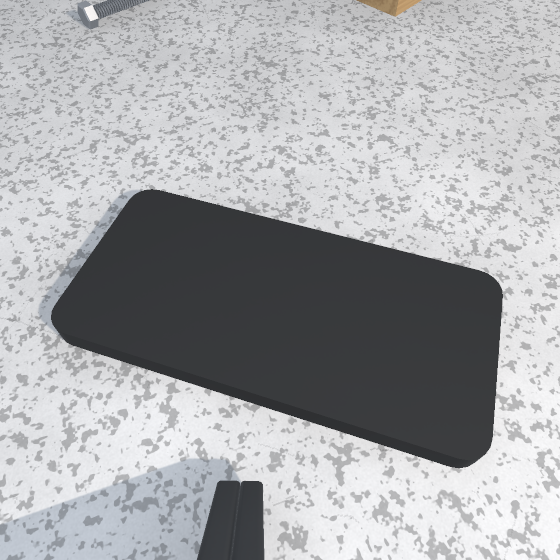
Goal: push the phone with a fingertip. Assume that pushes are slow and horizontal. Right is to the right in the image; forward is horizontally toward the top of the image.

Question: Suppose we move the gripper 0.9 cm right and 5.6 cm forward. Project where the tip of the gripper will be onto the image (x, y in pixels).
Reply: (273, 322)

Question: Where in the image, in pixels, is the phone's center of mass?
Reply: (281, 306)

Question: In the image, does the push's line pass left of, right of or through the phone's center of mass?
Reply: Through it

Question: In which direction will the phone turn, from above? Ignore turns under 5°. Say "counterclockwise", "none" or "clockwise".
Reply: none

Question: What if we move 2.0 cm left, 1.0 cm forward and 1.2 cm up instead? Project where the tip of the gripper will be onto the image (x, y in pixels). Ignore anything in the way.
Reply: (167, 446)
